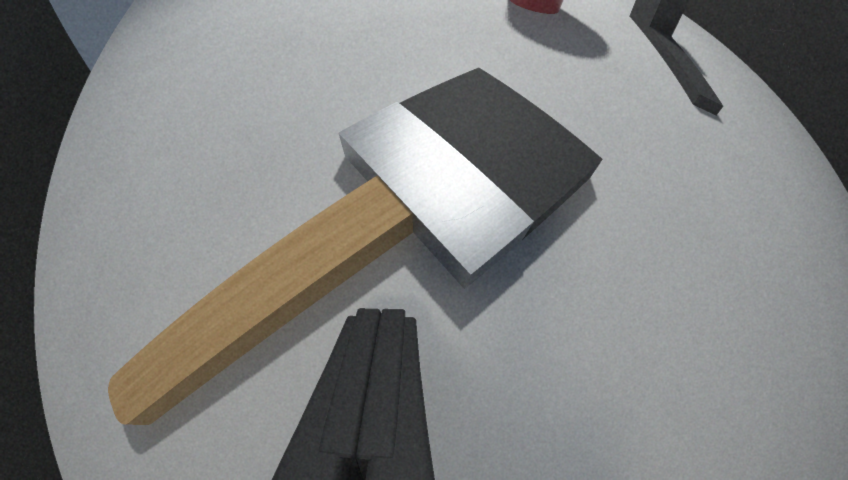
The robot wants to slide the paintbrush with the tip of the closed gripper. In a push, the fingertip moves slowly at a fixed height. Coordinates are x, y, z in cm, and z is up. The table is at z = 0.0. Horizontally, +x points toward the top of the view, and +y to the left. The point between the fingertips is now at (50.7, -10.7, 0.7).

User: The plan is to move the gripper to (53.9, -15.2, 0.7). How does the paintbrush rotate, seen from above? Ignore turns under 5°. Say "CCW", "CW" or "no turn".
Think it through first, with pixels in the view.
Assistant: The push goes from (383, 333) to (533, 227).
In the view, it goes mostly right.
The center of mass is at (398, 202).
The push's line passes below the center of mass.
Pushing right, below the center of mass, turns it counterclockwise.
Answer: CCW
